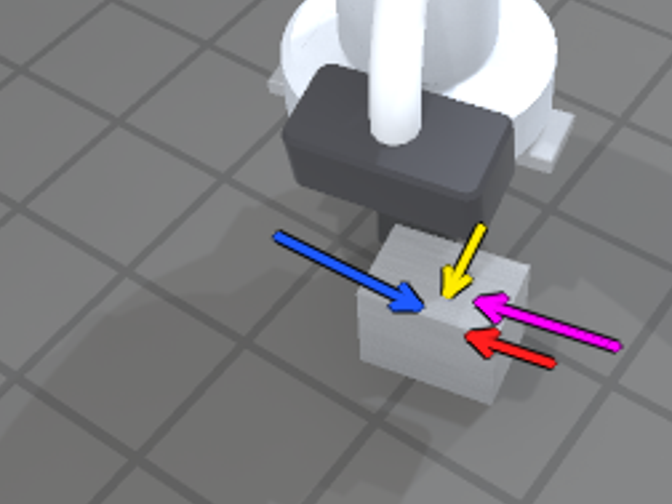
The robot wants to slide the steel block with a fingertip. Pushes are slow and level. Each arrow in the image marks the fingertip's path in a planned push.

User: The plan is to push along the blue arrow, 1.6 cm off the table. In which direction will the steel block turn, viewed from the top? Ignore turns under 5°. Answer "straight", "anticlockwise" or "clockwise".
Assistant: straight
